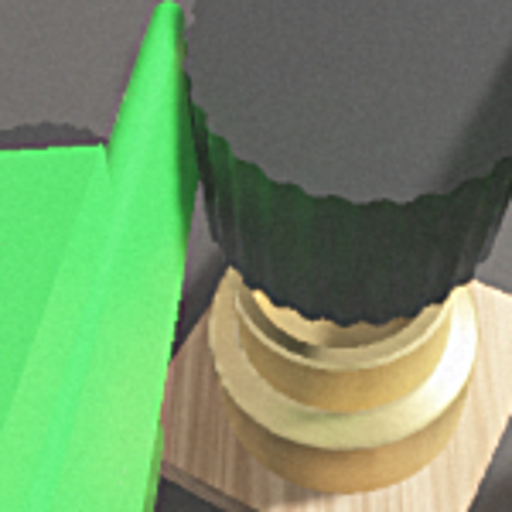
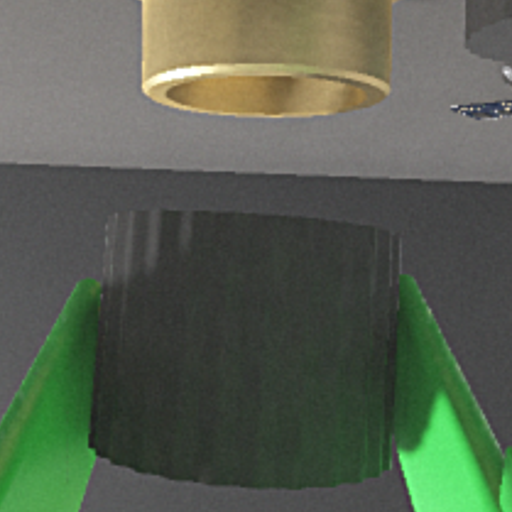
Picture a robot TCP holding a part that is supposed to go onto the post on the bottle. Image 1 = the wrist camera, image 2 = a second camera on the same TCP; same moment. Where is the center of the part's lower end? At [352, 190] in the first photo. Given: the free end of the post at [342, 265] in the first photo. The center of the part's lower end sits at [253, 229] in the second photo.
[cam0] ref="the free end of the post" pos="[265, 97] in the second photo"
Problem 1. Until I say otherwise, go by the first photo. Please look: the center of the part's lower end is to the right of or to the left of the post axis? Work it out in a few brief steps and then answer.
Leading end at [352, 190], post at [342, 265]
Gap along the axis ≈ 19.4 mm
Pushed straight on, it lands at [351, 264]
Its miss has a component of 8.9 px right
Scale that way ≈ 6.32 px/mm
Offset = 8.9 / 6.32 = 1.4 mm
Final answer: right
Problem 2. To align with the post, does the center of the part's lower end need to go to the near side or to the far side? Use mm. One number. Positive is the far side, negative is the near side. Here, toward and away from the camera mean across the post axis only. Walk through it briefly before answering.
The first photo: leading end at [352, 190], post at [342, 265]
The second photo: leading end at [253, 229], post at [265, 97]
Let g be the gap along the axis, d the offset away from the first photo's camera, and s the offset to the right in the first photo
s ≈ 1.4 mm
In the first photo it looks 10.7 mm out along the axis: 0.54 g + 0.84 d - 0.01 s = 10.7
In the second photo it looks 19.1 mm out along the axis: 0.98 g + 0.19 d - 0.01 s = 19.1
Solving: g = 19.5 mm, d = 0.2 mm
Final answer: -0.2
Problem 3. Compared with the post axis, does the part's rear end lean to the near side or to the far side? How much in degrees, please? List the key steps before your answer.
Leading end at [352, 190]
30 mm back along its center line: [367, 53]
If it were straight, that would be at [353, 36]
The difference has a component of 15.8 px to the near side
At about 6.05 px/mm, that's 15.8 / 6.05 = 2.6 mm
Its rear end leans asin(2.6 / 30) = 5° that way, so its leading end points to the far side
Final answer: near side, 5°
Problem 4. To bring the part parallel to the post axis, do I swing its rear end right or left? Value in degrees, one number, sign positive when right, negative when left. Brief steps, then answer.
Leading end at [352, 190]
30 mm back along its center line: [367, 53]
If it were straight, that would be at [353, 36]
The difference has a component of 13.6 px right
At about 8.57 px/mm, that's 13.6 / 8.57 = 1.6 mm
Its rear end leans asin(1.6 / 30) = 3° that way, so its leading end points left
Final answer: -3
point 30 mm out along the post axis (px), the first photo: [341, 143]
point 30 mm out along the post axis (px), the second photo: [262, 301]
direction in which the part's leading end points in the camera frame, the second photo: [0.07, -0.99, 0.10]
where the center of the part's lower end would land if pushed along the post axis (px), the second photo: [256, 97]
